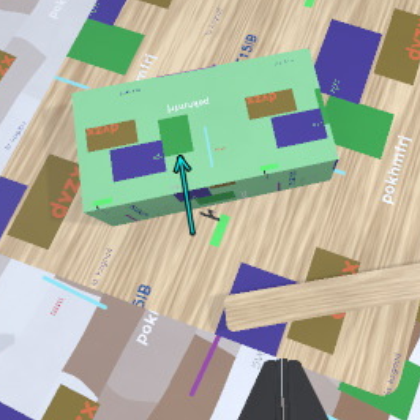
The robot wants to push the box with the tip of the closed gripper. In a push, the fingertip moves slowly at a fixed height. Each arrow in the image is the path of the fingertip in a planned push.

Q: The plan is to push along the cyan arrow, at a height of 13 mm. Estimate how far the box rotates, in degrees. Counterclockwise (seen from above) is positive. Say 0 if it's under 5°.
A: -19
